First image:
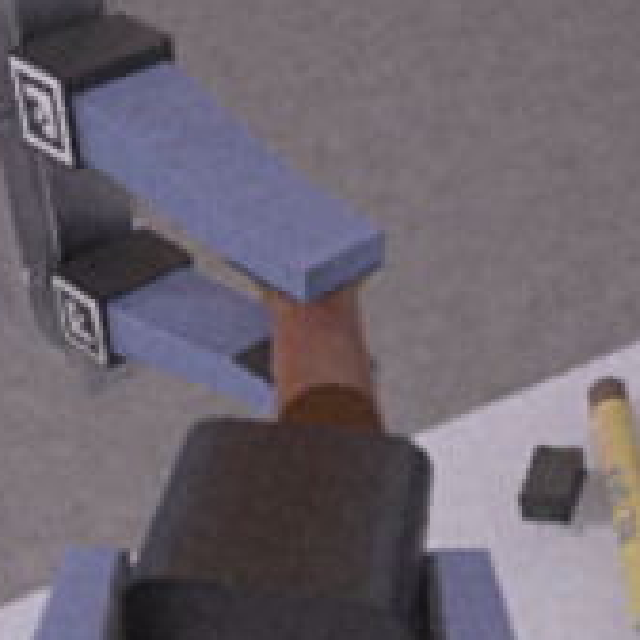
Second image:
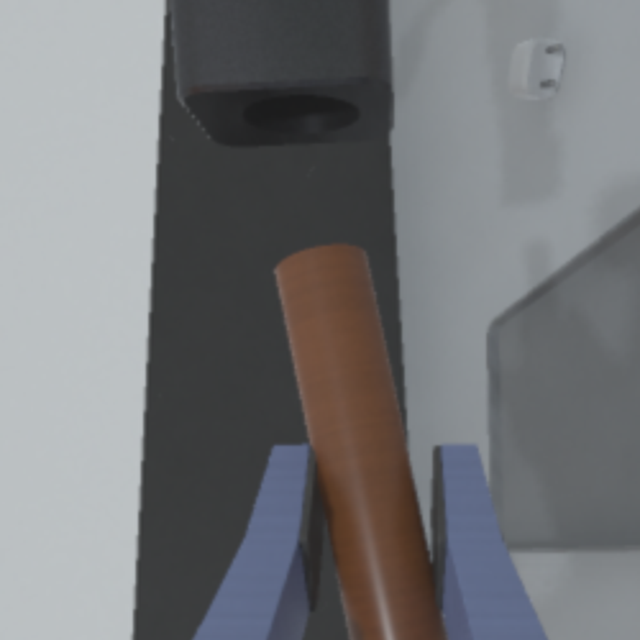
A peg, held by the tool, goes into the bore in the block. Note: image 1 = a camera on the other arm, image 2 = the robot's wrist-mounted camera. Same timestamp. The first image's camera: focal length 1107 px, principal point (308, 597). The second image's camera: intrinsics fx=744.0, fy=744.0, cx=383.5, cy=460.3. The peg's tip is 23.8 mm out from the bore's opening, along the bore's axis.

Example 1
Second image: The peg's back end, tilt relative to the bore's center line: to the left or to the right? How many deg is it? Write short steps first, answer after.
Tip at (321, 264)
50 mm back along its center line: (381, 554)
If it were straight, that would be at (336, 551)
The difference has a component of 42.8 px to the right
At about 5.84 px/mm, that's 42.8 / 5.84 = 7.3 mm
Its back end leans asin(7.3 / 50) = 8° that way, so its tip points to the left
So: Right, 8°

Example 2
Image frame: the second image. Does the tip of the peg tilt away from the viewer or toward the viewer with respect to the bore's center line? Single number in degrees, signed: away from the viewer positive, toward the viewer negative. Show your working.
If it were straight, the peg would be seen about 83° from end-on
It's seen about 70° from end-on
Its back end leans 83 - 70 = 13° toward the viewer, so its tip points away from the viewer
So: 13

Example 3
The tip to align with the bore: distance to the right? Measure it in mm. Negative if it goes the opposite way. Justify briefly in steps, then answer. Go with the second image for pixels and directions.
Tip at (321, 264), bore at (301, 115)
Gap along the axis ≈ 23.8 mm
Pushed straight in, it lands at (313, 116)
Its miss has a component of 11.6 px to the right
Scale that way ≈ 6.08 px/mm
Offset = 11.6 / 6.08 = 1.9 mm
So: -1.9
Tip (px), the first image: (329, 434)
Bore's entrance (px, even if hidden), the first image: (296, 535)
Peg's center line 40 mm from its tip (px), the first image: (317, 325)
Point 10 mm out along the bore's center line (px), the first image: (309, 485)
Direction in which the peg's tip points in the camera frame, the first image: [0.04, 0.58, -0.81]
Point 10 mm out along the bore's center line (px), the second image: (305, 179)
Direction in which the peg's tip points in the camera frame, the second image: [-0.21, -0.98, 0.08]
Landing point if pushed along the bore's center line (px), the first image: (300, 546)

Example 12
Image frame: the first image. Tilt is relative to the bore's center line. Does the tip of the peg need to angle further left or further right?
Further left

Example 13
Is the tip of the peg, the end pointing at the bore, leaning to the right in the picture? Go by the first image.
Yes

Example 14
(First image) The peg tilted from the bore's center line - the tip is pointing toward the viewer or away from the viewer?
Toward

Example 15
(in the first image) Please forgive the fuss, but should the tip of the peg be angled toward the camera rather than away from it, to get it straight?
No
